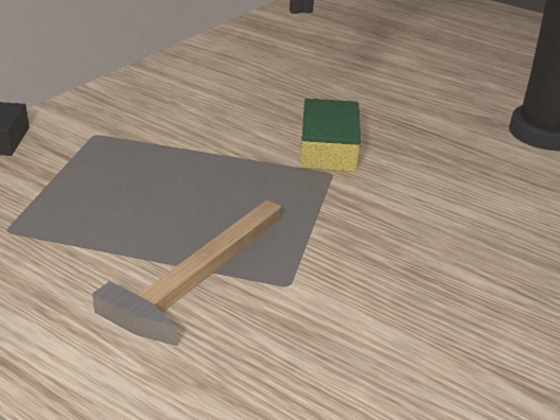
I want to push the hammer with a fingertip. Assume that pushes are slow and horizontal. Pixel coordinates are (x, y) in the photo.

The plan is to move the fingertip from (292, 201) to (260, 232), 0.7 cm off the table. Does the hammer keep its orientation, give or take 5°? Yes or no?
Yes
